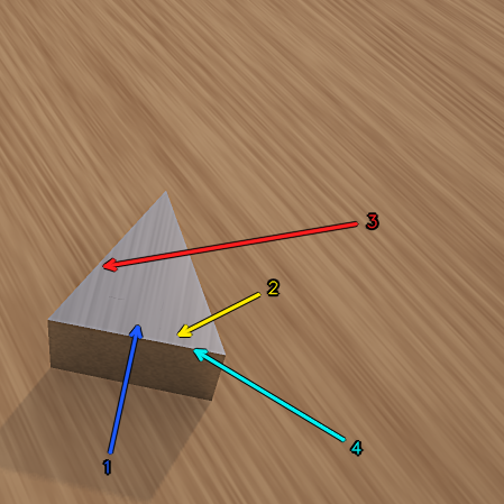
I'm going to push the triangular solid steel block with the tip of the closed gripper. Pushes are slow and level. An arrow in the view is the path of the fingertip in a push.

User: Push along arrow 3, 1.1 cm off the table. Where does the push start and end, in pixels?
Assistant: From (356, 224) to (105, 266)

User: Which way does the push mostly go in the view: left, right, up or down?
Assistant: left

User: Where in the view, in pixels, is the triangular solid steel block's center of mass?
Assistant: (143, 308)

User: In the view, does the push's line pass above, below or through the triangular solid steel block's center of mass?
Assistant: Above it

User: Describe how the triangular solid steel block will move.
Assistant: It slides, and turns counterclockwise by about 65° (seen from above).
